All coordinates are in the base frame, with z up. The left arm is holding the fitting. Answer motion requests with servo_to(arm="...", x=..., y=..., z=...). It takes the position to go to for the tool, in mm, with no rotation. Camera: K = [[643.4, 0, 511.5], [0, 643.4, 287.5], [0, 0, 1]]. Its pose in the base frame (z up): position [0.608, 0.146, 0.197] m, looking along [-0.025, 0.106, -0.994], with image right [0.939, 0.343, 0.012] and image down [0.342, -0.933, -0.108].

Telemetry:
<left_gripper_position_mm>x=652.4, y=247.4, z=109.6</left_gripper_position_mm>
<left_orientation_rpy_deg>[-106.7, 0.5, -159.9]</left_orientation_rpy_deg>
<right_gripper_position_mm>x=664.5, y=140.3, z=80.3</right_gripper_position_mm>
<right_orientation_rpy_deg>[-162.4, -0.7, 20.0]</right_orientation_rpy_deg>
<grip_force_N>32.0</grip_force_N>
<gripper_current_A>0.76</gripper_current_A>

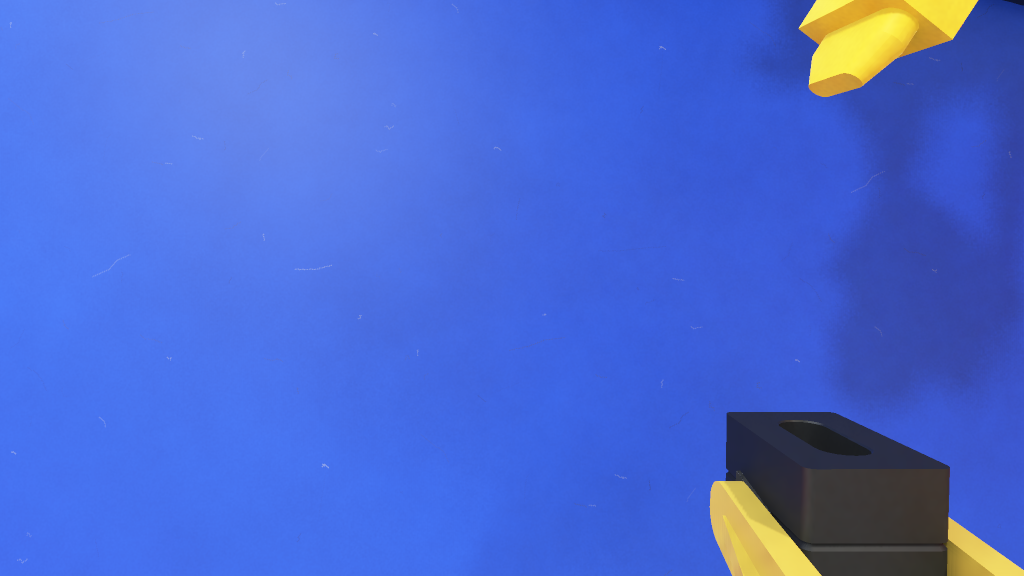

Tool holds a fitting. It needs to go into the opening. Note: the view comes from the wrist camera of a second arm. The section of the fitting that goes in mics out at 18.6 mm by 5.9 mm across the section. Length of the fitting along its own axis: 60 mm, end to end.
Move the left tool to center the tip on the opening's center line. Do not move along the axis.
servo_to(arm="left", x=653.0, y=248.1, z=106.4)

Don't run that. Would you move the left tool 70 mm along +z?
servo_to(arm="left", x=652.4, y=247.4, z=179.6)
